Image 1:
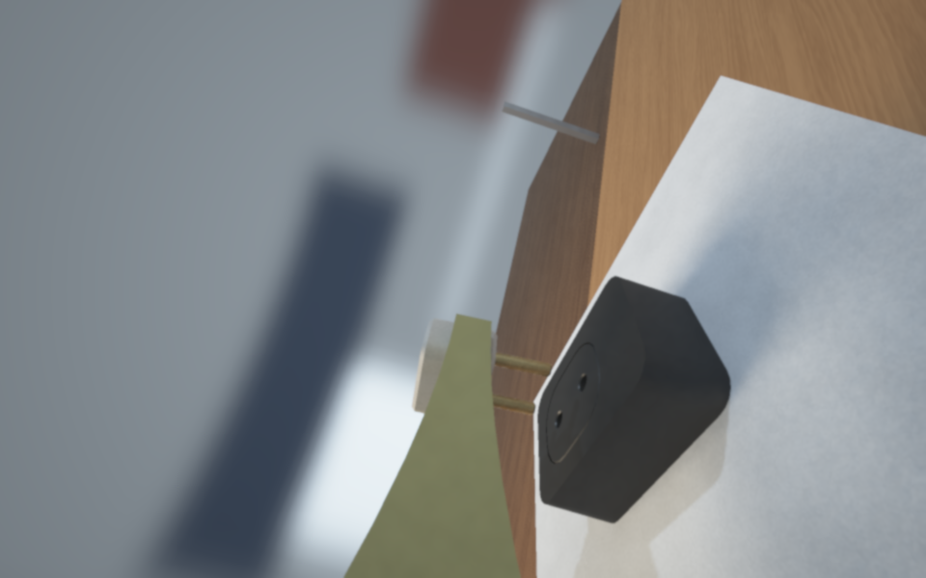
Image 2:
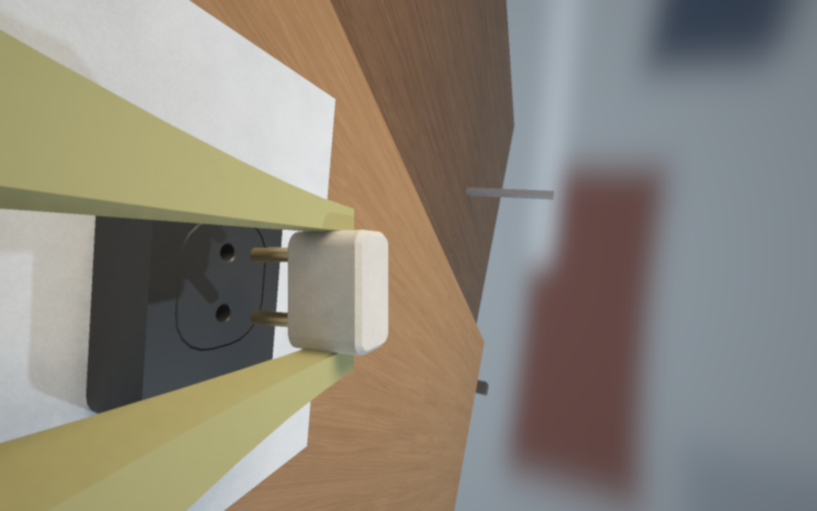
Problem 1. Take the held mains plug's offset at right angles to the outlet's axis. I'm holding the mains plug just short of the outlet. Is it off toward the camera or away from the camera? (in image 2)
It's off away from the camera.

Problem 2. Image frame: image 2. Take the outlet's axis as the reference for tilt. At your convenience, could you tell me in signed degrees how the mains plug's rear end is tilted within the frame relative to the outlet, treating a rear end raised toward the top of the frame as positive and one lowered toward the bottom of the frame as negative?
+6°

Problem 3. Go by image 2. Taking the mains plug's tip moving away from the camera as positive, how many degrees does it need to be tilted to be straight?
-2°
